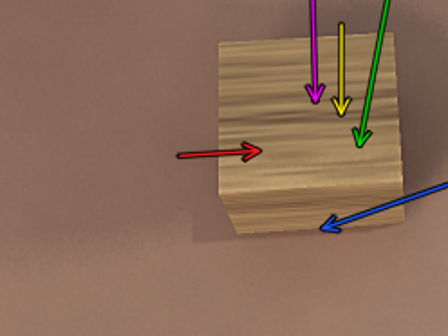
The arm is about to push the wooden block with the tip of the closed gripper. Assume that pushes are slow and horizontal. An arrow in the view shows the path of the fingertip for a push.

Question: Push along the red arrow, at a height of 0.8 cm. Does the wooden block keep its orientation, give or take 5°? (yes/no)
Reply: yes
